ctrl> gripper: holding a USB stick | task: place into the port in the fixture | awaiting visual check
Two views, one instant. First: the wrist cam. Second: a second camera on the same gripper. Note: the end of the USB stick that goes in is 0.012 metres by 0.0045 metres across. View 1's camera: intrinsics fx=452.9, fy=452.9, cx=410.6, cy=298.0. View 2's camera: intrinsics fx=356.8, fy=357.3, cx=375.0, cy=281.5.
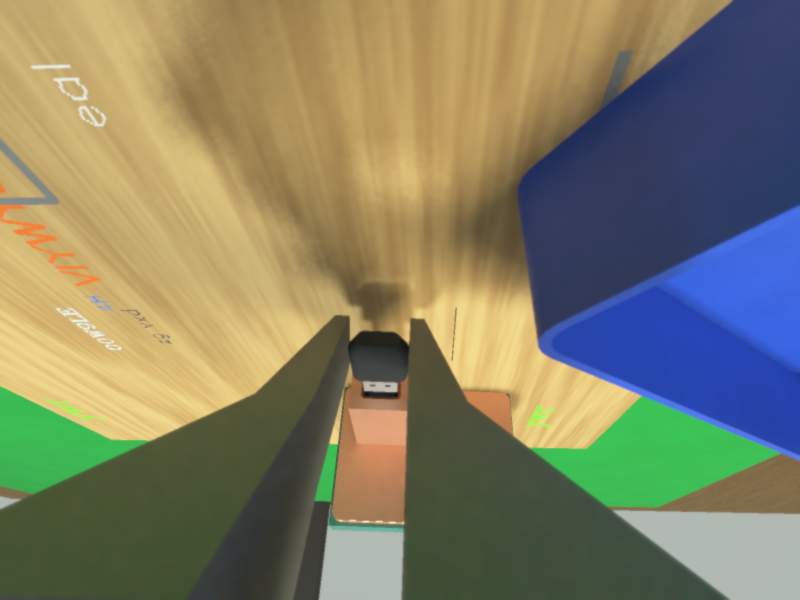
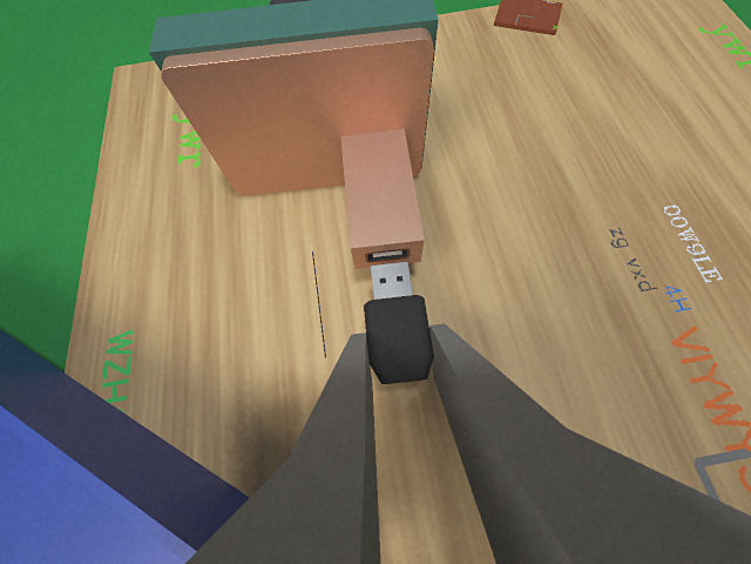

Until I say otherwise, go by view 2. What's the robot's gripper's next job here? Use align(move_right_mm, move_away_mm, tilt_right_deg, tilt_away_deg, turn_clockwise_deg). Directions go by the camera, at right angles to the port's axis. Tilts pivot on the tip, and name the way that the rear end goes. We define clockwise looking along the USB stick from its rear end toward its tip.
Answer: align(0.0, 0.0, 0, 0, 0)
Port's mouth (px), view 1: [381, 389]
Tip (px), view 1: [381, 385]
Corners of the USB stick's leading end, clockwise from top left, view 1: [365, 379], [397, 380], [397, 392], [364, 391]
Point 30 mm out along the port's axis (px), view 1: [379, 354]
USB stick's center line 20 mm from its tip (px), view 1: [379, 362]
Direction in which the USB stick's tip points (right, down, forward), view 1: [-0.03, 0.55, 0.84]
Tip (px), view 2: [389, 266]
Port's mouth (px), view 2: [387, 255]
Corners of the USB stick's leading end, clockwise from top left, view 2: [370, 265], [407, 261], [407, 267], [371, 271]
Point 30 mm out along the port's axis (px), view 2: [399, 346]
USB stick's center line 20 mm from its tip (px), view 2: [397, 326]
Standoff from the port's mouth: 4 mm
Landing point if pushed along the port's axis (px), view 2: [387, 255]
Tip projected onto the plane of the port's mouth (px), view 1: [381, 389]
